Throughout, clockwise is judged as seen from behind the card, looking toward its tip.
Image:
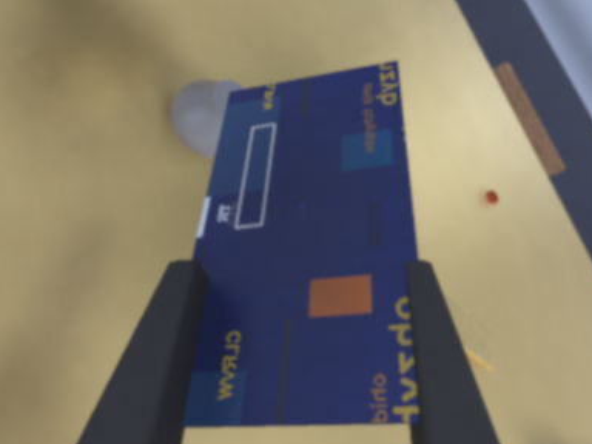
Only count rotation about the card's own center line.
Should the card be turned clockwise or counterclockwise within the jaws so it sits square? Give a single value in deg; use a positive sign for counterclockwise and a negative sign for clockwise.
-16

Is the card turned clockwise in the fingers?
No

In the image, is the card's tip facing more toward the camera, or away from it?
Away
